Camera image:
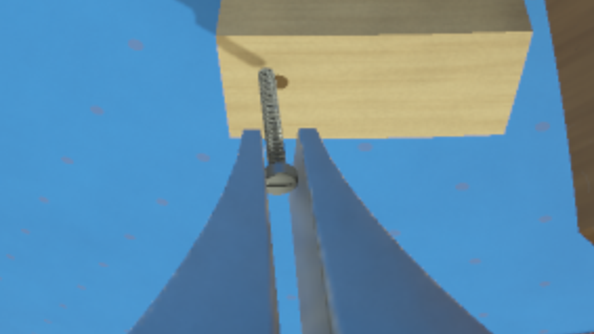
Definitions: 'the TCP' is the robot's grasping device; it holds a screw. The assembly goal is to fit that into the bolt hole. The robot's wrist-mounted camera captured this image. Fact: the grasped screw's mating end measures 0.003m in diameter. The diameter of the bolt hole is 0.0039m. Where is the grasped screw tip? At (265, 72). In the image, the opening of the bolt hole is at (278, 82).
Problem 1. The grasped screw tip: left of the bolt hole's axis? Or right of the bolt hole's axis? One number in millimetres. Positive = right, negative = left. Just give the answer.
-2.2
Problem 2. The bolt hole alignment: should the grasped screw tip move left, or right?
right
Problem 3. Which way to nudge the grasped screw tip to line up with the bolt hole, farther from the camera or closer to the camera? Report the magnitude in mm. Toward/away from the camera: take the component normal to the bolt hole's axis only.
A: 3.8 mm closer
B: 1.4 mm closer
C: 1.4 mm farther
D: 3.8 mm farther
D
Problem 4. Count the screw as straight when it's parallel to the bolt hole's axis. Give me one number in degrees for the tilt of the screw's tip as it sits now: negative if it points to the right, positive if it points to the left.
+8.3°
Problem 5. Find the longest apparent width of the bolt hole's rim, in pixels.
22 px
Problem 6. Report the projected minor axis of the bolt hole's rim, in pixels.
14 px
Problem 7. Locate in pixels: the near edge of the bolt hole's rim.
(278, 75)
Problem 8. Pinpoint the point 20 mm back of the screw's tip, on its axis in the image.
(277, 164)
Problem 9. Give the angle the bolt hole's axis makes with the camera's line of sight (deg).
49.2 deg
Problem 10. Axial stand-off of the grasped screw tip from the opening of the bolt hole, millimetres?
1.3 mm
